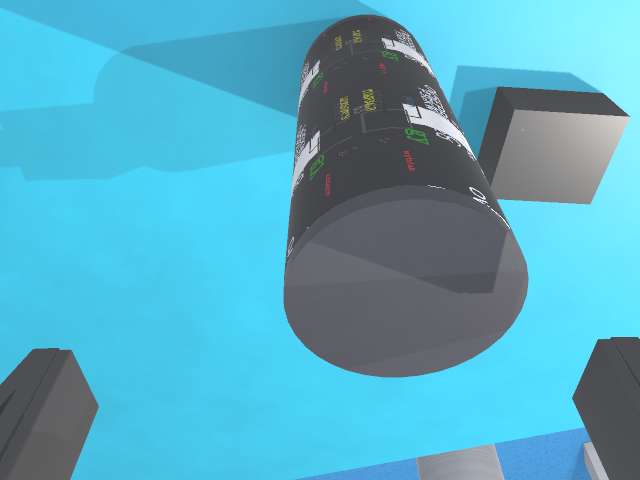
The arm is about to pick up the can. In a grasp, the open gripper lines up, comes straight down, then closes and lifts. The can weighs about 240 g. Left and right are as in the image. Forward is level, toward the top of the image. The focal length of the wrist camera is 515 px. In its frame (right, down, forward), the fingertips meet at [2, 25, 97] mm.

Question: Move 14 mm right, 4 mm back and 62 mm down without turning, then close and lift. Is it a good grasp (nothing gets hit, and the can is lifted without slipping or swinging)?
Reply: Yes

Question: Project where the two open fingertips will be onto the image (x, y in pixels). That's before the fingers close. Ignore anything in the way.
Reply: [216, 210] and [540, 202]

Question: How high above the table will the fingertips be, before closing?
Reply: 92 mm

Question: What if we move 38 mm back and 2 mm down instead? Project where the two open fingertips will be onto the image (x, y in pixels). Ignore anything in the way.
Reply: [134, 471] and [528, 465]

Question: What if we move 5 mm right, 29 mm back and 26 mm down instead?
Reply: [171, 364] and [526, 357]
